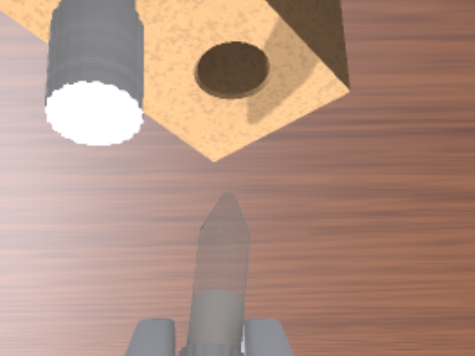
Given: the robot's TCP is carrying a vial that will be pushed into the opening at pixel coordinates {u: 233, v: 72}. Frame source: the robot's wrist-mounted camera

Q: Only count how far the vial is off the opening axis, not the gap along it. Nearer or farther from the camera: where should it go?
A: nearer
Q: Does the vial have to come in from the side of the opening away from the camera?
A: Yes
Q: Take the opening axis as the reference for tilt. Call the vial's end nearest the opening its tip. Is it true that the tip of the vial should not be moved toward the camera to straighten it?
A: No
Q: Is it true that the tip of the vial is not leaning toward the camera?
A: Yes
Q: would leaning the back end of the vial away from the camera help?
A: yes
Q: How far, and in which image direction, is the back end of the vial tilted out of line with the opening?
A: 6° to the left
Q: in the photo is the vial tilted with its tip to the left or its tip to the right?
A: right
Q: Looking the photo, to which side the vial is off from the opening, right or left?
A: Left
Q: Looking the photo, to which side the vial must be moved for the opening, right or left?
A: Right
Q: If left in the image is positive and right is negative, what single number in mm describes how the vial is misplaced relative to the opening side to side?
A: +2 mm
